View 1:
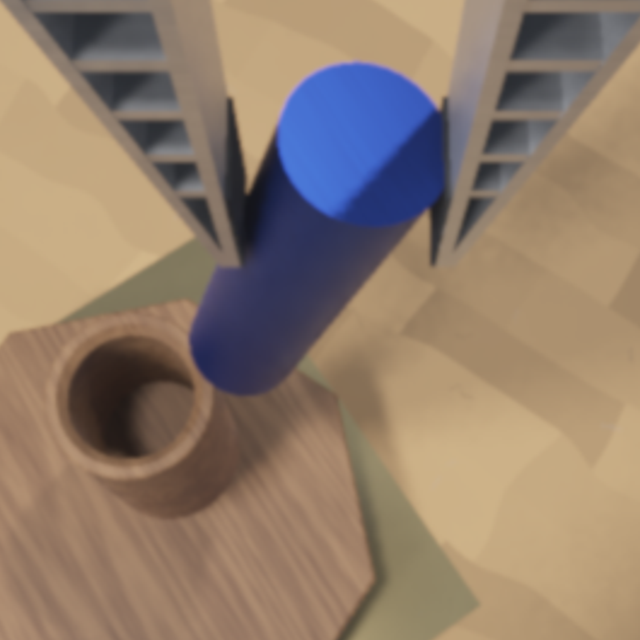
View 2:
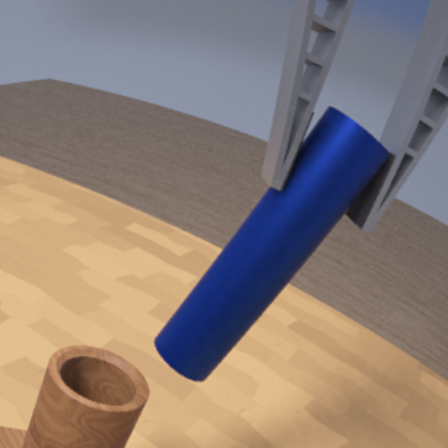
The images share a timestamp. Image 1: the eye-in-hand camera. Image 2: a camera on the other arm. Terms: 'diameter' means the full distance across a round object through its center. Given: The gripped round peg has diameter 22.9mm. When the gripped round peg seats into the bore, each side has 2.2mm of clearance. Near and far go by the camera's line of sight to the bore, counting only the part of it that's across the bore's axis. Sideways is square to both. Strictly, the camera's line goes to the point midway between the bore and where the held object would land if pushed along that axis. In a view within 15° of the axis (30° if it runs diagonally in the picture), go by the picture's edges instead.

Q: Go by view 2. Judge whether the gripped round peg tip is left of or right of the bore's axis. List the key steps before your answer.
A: Tip at (180, 358), bore at (100, 375)
Gap along the axis ≈ 12.0 mm
Pushed straight in, it lands at (168, 384)
Its miss has a component of 66.1 px right
Scale that way ≈ 2.86 px/mm
Offset = 66.1 / 2.86 = 23.1 mm
So: Right
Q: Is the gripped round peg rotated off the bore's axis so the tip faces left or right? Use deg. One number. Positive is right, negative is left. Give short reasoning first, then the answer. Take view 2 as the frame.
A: Tip at (180, 358)
50 mm back along its center line: (270, 247)
If it were straight, that would be at (238, 229)
The difference has a component of 36.9 px right
At about 3.21 px/mm, that's 36.9 / 3.21 = 11.5 mm
Its back end leans asin(11.5 / 50) = 13° that way, so its tip points left
So: -13
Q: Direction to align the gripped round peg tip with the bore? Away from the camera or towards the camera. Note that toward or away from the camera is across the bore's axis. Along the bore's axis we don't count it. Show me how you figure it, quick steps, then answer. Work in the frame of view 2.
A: View 2: tip at (180, 358), bore at (100, 375)
View 1: tip at (244, 341), bore at (129, 394)
Let g be the gap along the axis, d the offset away from view 2's camera, and s the offset to the right in view 2
s ≈ 23.1 mm
In view 2 it looks 16.1 mm out along the axis: 0.84 g + 0.54 d - 0.04 s = 16.1
In view 1 it looks 24.9 mm across the axis (right is positive): 0.76 d + 0.65 s = 24.9
Solving: g = 11.9 mm, d = 13.0 mm
So: Towards
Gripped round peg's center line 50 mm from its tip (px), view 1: (292, 262)
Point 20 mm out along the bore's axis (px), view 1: (111, 370)
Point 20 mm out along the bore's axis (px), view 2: (118, 327)
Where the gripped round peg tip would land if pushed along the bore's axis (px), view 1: (248, 356)
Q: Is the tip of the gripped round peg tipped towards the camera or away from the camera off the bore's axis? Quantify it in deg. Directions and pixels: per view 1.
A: Away, 6 degrees
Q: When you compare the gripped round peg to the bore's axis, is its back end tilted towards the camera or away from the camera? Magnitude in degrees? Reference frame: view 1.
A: Towards, 6 degrees
